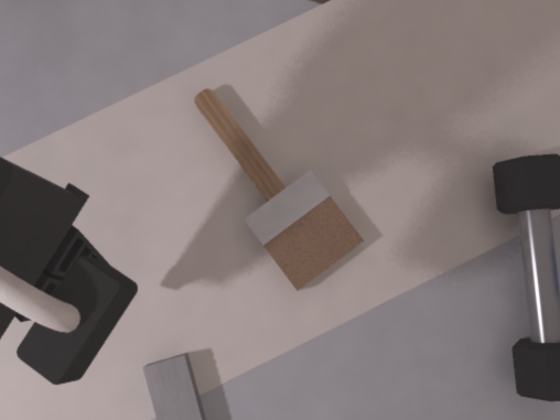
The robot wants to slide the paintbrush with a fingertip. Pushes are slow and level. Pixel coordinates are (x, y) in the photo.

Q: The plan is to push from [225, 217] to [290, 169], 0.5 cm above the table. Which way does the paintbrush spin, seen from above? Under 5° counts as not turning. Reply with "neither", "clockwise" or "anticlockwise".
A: clockwise
